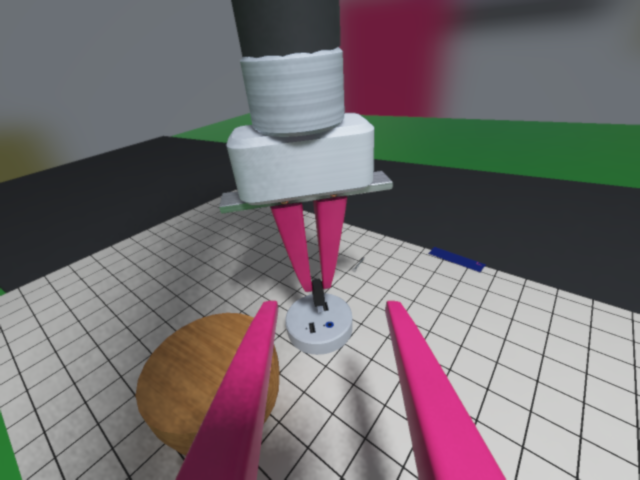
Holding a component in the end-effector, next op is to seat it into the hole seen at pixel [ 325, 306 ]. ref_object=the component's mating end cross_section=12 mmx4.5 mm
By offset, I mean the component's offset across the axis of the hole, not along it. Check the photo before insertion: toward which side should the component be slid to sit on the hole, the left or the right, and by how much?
The right, 5.9 mm

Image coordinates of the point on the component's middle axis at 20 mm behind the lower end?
[318, 294]

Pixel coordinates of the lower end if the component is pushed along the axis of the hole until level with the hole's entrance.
[320, 313]

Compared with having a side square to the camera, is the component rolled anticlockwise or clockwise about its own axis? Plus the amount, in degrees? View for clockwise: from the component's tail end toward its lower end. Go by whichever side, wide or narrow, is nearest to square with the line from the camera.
5 deg anticlockwise

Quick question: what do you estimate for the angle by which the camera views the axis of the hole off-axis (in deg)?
45

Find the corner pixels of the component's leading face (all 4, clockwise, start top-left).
[316, 302], [320, 301], [322, 311], [318, 312]

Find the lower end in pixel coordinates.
[319, 307]

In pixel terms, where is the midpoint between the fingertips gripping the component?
[317, 287]

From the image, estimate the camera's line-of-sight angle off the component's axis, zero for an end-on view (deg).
37

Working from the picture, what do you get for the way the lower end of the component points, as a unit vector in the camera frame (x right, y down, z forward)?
[0.06, 0.75, 0.66]

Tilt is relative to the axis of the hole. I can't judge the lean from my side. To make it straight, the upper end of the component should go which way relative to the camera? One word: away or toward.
away

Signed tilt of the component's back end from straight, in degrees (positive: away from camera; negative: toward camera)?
-8°

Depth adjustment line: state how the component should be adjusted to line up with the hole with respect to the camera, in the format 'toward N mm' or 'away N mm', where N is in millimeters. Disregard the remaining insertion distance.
away 8.8 mm

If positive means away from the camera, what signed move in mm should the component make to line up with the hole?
+8.8 mm
